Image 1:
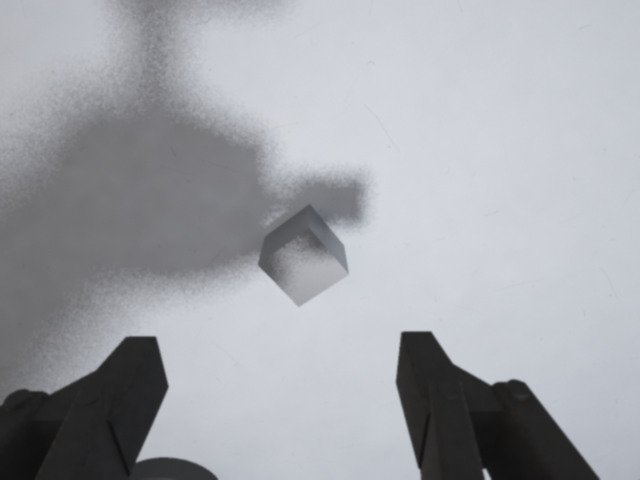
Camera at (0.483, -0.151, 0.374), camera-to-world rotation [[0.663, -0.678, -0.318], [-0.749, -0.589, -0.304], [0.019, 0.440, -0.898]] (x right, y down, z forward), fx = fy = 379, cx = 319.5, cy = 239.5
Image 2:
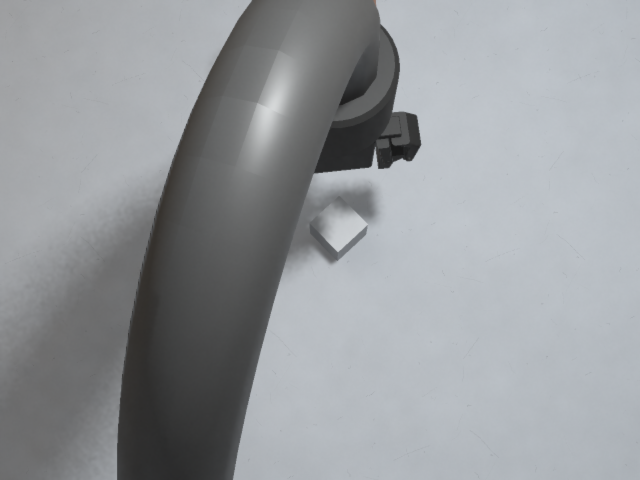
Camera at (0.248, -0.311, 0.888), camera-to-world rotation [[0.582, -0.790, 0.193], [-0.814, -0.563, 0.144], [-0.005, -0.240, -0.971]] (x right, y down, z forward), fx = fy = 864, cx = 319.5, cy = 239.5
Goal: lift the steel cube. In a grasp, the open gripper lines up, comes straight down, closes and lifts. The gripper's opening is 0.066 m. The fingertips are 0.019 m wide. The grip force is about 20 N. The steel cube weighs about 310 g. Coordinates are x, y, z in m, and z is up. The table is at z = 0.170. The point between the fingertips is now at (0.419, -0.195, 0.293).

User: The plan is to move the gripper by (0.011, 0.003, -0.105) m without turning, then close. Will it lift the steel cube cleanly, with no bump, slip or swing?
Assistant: No

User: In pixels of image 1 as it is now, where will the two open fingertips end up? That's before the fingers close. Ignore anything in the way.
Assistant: (242, 199) and (369, 197)

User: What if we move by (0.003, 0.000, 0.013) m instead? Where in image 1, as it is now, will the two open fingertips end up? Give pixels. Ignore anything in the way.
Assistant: (150, 394) and (417, 389)
